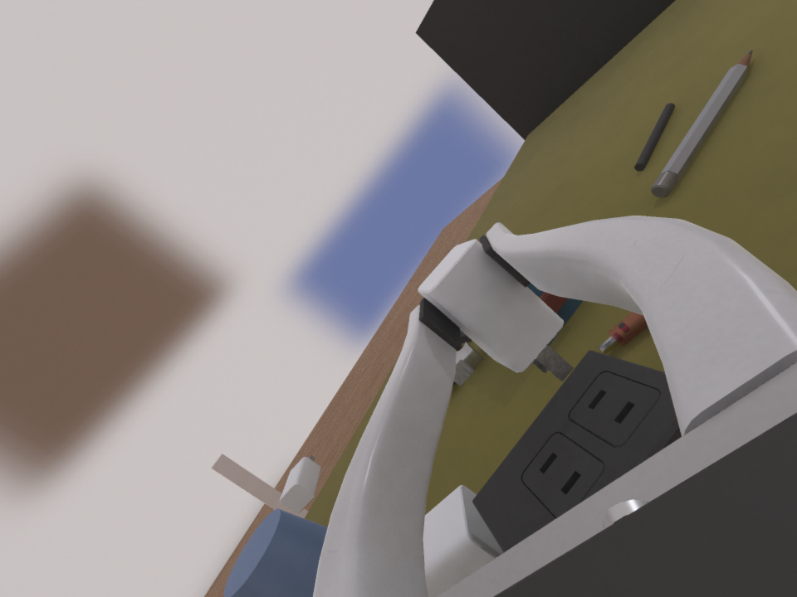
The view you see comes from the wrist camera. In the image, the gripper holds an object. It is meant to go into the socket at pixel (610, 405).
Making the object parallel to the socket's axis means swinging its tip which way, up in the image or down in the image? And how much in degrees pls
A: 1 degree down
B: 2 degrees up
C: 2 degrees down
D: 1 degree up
B
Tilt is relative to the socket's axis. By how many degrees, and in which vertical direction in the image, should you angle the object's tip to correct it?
2° up
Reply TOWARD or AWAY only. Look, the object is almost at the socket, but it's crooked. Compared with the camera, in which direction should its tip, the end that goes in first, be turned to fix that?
AWAY
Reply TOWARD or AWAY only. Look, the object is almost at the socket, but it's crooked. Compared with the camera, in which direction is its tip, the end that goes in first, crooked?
TOWARD
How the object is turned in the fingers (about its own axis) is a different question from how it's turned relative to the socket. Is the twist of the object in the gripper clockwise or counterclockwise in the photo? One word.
counterclockwise
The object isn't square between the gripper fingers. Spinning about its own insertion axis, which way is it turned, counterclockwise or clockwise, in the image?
counterclockwise
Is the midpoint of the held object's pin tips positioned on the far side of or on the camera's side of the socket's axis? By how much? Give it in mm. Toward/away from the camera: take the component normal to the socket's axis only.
far side, 20.0 mm
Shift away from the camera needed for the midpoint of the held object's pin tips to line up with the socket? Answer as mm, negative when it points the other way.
-20.0
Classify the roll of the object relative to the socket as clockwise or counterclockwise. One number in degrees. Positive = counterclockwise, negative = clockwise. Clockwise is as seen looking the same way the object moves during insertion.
-1
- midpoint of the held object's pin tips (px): [558, 370]
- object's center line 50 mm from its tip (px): [460, 281]
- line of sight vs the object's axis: 61 degrees
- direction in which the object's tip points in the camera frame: [0.74, 0.66, 0.10]
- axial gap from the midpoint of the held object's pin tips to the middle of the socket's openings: 9.0 mm
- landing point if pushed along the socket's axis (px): [574, 385]
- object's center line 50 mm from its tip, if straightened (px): [459, 285]
